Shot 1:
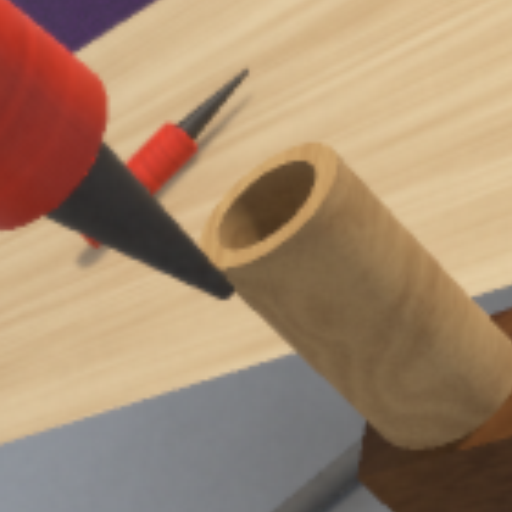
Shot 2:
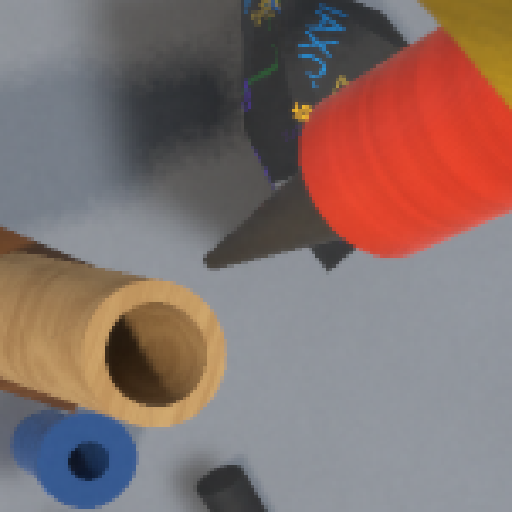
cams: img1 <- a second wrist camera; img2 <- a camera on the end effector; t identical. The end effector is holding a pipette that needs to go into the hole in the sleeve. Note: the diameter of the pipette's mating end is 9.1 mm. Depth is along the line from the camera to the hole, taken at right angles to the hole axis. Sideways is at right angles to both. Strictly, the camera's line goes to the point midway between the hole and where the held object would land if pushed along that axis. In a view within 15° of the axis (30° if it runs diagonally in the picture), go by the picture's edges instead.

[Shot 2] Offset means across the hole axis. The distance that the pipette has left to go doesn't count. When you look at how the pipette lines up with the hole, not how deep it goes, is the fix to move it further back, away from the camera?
No

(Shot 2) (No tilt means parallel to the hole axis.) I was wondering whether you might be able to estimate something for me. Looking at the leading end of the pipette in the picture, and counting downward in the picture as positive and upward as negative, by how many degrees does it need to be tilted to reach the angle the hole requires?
-19°

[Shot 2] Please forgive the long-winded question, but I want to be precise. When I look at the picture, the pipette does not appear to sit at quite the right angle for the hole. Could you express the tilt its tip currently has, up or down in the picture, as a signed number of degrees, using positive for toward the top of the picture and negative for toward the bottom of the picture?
-19°

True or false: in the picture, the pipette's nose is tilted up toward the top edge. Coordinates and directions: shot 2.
False

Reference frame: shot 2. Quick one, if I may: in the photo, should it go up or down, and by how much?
Down, 11.1 mm

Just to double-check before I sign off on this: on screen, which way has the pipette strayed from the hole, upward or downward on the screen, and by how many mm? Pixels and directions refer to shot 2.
Upward, 11.1 mm

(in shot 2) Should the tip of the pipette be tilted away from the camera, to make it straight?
No

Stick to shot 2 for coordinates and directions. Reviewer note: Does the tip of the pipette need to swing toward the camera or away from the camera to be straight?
The tip needs to swing 4° toward the camera.

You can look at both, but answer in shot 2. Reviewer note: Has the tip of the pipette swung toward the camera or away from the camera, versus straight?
The tip has swung 4° away from the camera.
